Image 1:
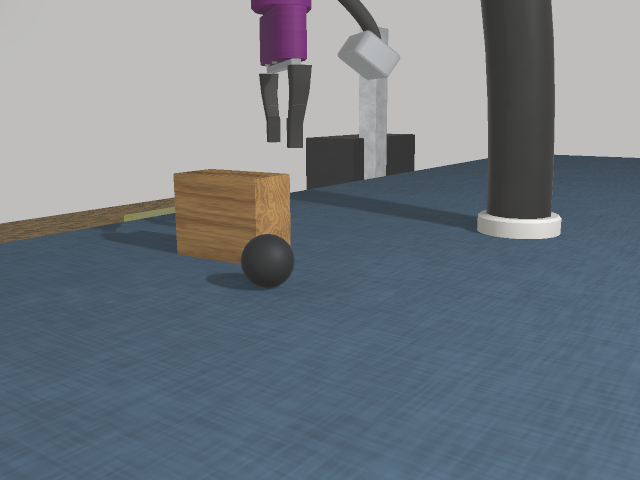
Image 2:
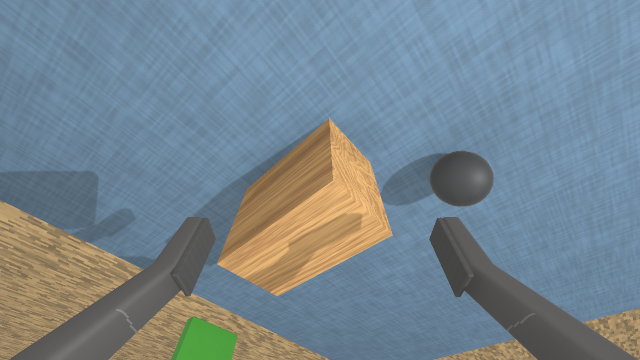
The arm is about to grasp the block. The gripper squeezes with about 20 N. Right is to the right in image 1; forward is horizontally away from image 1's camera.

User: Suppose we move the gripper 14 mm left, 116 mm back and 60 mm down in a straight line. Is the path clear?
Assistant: No
